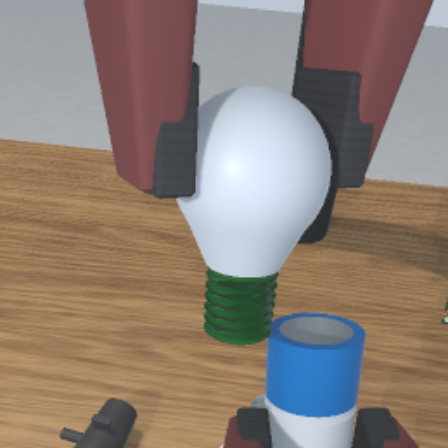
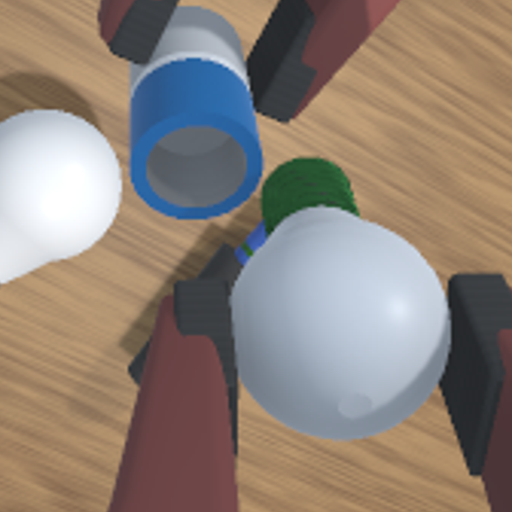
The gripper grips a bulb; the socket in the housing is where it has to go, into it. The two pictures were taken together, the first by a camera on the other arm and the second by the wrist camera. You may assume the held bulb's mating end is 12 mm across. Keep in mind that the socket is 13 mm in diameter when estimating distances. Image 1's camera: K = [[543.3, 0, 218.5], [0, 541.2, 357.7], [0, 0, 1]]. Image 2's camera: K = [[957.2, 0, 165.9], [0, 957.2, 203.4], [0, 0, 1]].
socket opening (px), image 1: x=316, y=329
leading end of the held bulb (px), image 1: x=237, y=330
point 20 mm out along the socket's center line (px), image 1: x=325, y=216
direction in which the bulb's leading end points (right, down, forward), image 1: [-0.06, 0.87, 0.49]
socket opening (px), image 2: x=196, y=168
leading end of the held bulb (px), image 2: x=304, y=193
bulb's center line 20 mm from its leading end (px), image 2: x=327, y=290
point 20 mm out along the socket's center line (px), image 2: x=206, y=274
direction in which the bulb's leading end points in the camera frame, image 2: [-0.01, -0.55, 0.83]
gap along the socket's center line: 1 mm
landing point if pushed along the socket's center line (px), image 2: x=303, y=187
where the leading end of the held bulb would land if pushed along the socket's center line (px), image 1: x=237, y=336

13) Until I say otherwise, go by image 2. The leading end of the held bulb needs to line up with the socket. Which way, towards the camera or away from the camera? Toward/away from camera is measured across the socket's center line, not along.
towards

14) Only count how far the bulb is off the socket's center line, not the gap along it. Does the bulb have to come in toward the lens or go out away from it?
in

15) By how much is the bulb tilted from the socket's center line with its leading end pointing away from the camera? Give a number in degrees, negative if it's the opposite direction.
5

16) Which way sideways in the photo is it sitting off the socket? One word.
right

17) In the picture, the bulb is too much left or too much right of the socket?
Too much right

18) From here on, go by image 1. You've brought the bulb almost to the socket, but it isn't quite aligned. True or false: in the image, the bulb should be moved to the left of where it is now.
False
